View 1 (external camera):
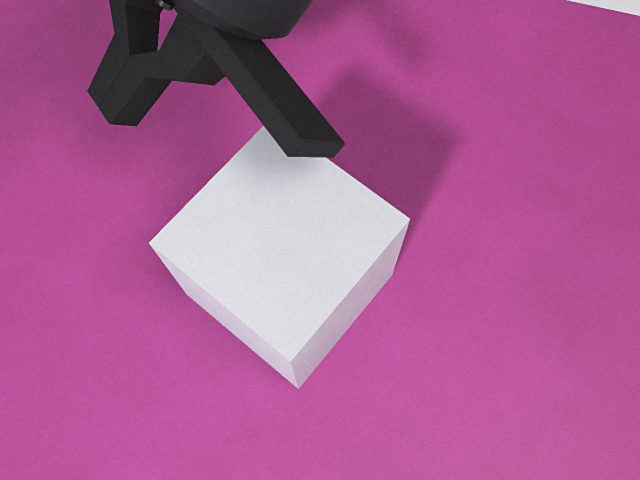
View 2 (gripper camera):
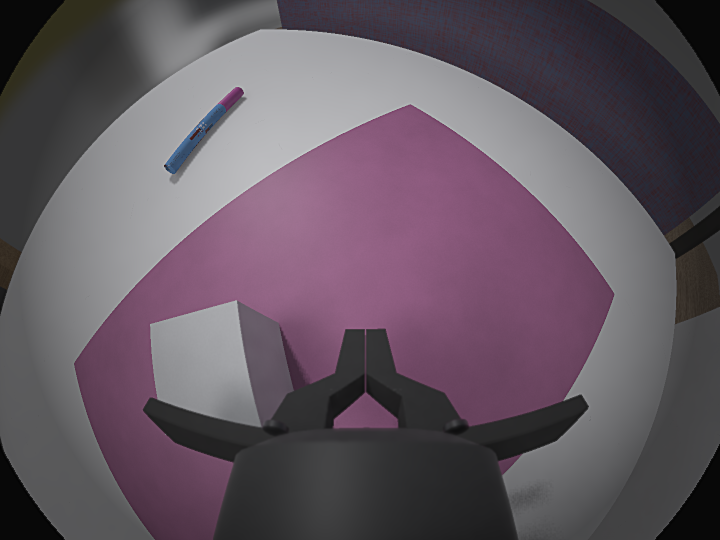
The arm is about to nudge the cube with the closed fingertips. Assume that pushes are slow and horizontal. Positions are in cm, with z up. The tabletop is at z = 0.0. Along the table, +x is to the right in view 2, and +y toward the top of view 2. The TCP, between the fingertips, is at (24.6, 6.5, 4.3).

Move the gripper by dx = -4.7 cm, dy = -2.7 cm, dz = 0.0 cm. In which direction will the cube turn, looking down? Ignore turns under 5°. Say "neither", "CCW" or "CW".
CW

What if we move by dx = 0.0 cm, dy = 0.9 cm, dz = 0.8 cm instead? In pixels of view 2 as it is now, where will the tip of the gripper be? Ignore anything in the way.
(365, 313)
